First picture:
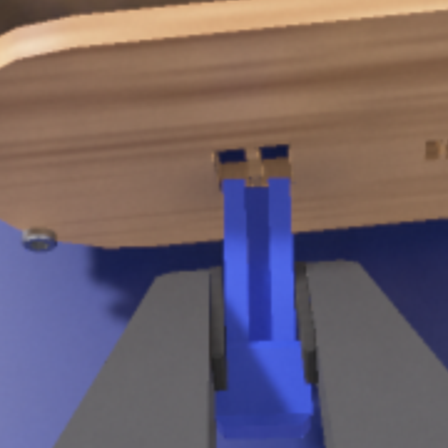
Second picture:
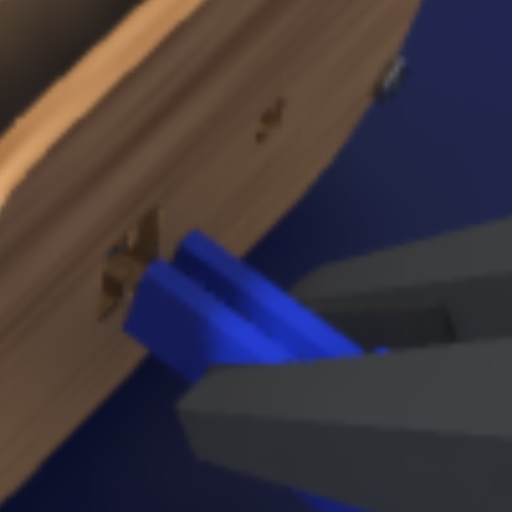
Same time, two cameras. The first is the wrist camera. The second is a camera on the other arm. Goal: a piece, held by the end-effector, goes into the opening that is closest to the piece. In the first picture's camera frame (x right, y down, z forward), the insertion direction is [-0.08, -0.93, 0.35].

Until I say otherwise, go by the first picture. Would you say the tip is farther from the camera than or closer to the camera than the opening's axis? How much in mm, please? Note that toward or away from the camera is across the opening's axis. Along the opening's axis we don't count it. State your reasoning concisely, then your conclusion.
The first picture: tip at (257, 190), opening at (254, 168)
The second picture: tip at (157, 278), opening at (130, 262)
Let g be the gap along the axis, d the offset away from the first picture's camera, and s the offset to the right in the first picture
s ≈ 0.2 mm
In the first picture it looks 2.5 mm out along the axis: 0.86 g + 0.52 d = 2.5
In the second picture it looks 0.1 mm across the axis (down is positive): 0.7 d - 0.72 s = 0.1
Solving: g = 2.7 mm, d = 0.3 mm
=> farther, 0.3 mm
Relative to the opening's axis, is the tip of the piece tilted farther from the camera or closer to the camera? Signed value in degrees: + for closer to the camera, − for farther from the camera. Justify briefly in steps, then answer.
If it were straight, the piece would be seen about 60° from end-on
It's seen about 68° from end-on
Its rear end leans 68 - 60 = 8° farther from the camera, so its tip points closer to the camera
=> 8
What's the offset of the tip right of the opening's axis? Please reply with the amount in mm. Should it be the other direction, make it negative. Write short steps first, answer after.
Tip at (257, 190), opening at (254, 168)
Gap along the axis ≈ 2.7 mm
Pushed straight in, it lands at (255, 169)
Its miss has a component of 1.7 px right
Scale that way ≈ 8.84 px/mm
Offset = 1.7 / 8.84 = 0.2 mm
=> 0.2
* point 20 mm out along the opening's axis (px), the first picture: (266, 330)
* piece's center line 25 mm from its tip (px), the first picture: (263, 408)
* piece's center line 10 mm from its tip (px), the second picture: (249, 347)
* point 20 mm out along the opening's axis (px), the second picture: (330, 372)
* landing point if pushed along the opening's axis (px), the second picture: (130, 263)
